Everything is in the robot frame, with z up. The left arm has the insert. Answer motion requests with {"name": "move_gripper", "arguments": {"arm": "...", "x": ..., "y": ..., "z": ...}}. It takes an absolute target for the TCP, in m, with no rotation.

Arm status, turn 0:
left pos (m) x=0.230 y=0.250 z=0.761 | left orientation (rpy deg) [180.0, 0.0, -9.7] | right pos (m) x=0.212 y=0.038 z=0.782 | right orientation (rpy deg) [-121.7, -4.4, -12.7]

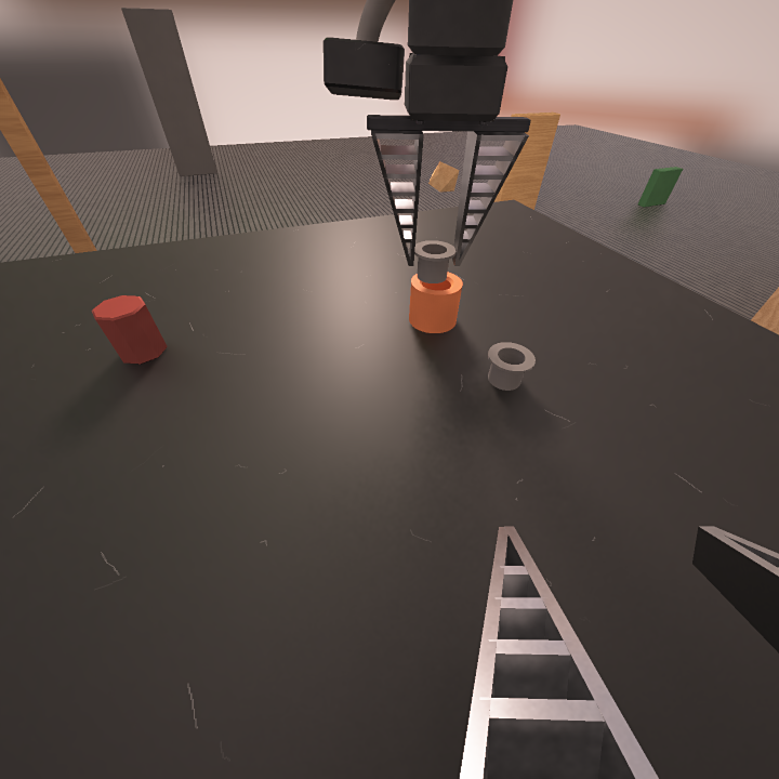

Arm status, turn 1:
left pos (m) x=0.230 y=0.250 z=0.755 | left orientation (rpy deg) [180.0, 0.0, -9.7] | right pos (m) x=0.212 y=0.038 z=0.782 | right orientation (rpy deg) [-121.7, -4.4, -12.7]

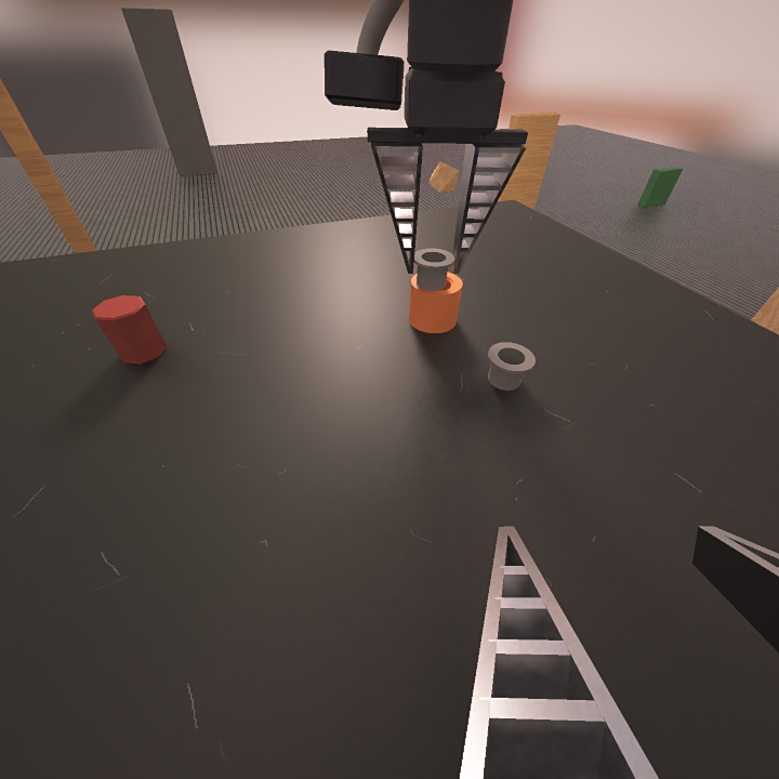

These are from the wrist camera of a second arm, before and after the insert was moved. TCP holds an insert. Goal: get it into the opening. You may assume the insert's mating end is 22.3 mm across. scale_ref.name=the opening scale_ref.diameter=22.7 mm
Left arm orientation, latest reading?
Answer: [180.0, 0.0, -9.7]
